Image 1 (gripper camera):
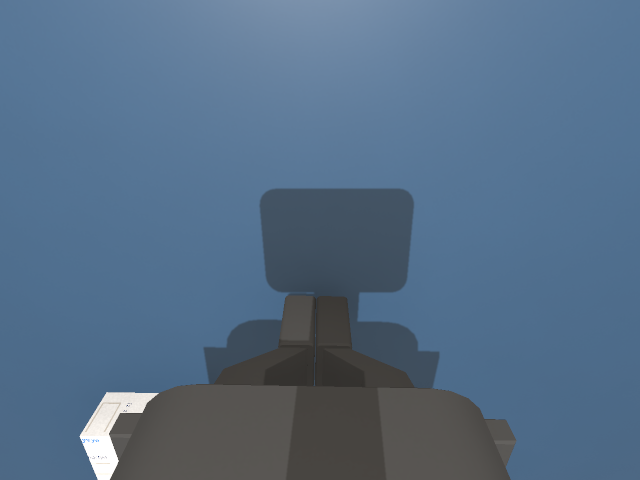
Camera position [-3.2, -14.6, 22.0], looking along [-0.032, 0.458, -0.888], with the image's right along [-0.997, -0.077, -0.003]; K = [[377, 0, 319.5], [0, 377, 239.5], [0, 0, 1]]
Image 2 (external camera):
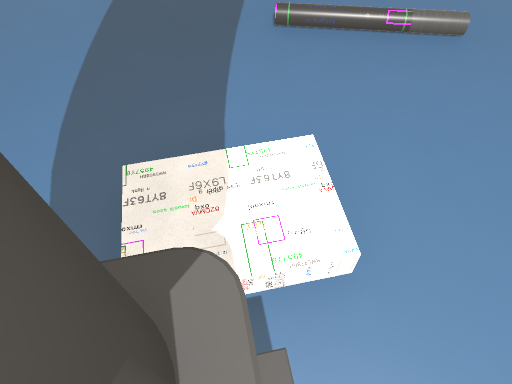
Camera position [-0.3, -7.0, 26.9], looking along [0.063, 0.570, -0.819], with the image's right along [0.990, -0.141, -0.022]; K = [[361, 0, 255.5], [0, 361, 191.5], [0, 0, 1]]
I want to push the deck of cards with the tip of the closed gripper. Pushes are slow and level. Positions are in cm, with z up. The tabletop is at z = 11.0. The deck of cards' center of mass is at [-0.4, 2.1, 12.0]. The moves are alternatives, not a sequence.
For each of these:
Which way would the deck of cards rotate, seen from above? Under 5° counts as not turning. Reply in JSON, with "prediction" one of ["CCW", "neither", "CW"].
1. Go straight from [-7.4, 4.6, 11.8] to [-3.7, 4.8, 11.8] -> {"prediction": "CW"}
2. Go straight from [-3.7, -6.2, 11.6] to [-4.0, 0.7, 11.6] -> {"prediction": "CW"}
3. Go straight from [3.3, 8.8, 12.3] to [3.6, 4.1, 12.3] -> {"prediction": "CW"}
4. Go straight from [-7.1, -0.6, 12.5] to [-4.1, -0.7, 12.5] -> {"prediction": "CCW"}
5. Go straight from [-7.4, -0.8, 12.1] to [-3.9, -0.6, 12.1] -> {"prediction": "CCW"}
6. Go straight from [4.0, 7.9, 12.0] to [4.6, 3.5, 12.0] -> {"prediction": "CW"}
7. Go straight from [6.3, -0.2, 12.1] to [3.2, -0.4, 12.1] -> {"prediction": "CW"}
